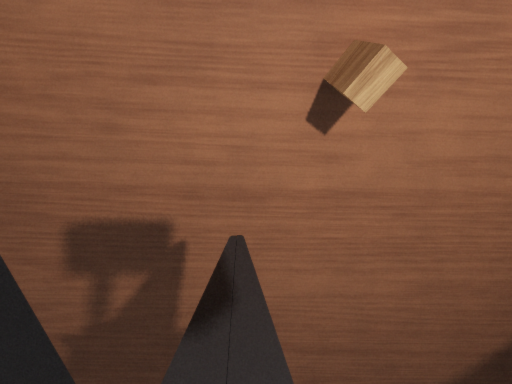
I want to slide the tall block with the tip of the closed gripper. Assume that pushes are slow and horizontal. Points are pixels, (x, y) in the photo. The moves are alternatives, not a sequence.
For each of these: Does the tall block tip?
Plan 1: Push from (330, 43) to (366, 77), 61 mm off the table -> Yes
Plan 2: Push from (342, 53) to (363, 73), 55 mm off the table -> Yes
